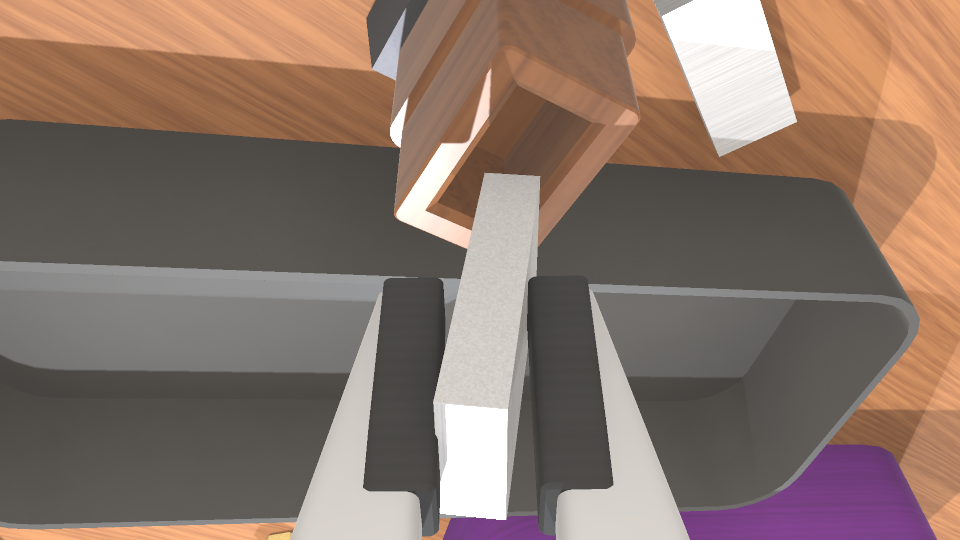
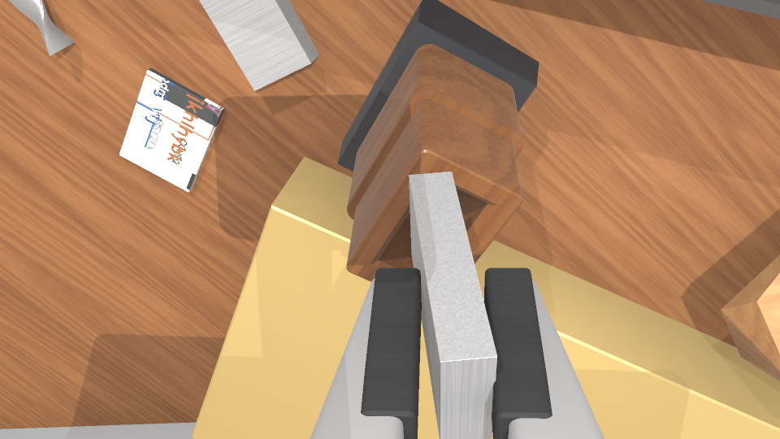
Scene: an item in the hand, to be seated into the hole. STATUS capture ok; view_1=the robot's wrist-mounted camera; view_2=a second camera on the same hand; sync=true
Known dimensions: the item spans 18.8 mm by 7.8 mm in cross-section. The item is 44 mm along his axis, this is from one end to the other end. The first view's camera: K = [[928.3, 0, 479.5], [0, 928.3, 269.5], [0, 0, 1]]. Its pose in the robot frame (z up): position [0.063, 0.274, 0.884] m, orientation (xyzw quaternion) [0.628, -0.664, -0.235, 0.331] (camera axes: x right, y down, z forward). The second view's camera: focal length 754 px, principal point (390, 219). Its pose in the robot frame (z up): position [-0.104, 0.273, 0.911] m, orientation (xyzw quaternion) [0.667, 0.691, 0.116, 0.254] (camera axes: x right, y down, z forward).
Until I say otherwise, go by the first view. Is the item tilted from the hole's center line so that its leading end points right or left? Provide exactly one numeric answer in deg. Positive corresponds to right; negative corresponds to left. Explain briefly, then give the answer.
Leading end at (511, 228)
30 mm back along its center line: (487, 374)
If it were straight, that would be at (518, 386)
The difference has a component of 30.9 px left
At about 8.19 px/mm, that's 30.9 / 8.19 = 3.8 mm
Its tail end leans asin(3.8 / 30) = 7° that way, so its leading end points right
Answer: +7
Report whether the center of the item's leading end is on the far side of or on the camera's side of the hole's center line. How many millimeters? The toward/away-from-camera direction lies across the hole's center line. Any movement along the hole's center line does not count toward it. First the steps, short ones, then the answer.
The first view: leading end at (511, 228), hole at (512, 169)
The second view: leading end at (430, 213), hole at (431, 236)
Let g be the gap along the axis, d the offset away from the first view's camera, and s the offset to the right in the first view
s ≈ -0.5 mm
In the first view it looks 8.6 mm out along the axis: 0.6 g + 0.8 d = 8.6
In the second view it looks -4.3 mm out along the axis: 0.59 g - 0.8 d + 0.06 s = -4.3
Solving: g = 3.6 mm, d = 8.0 mm
Answer: far side, 8.0 mm
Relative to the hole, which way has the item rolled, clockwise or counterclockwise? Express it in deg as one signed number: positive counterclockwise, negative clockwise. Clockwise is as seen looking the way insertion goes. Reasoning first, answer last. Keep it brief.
Across its leading end, its midline runs from (485, 226) to (538, 230)
Matched to the hole, that would run from (488, 215) to (534, 240)
So it's rolled about 30° counterclockwise
Answer: +30
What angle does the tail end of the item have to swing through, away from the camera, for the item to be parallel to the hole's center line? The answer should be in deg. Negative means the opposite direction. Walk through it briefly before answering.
If it were straight, the item would be seen about 40° from end-on
It's seen about 37° from end-on
Its tail end leans 40 - 37 = 3° towards the camera, so its leading end points away from the camera
Answer: +3
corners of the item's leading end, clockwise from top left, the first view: (484, 172), (540, 175), (536, 280), (485, 276)
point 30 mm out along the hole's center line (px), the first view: (519, 319)
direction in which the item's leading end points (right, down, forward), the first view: [0.13, -0.62, 0.77]
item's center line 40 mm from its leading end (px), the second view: (463, 380)
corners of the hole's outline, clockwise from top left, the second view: (433, 180), (488, 207), (428, 286), (377, 263)
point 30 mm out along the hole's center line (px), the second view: (429, 343)
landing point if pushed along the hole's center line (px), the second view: (430, 203)
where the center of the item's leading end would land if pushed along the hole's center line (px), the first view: (510, 212)
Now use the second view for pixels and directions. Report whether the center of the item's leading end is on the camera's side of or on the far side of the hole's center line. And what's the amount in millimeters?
camera's side, 8.0 mm
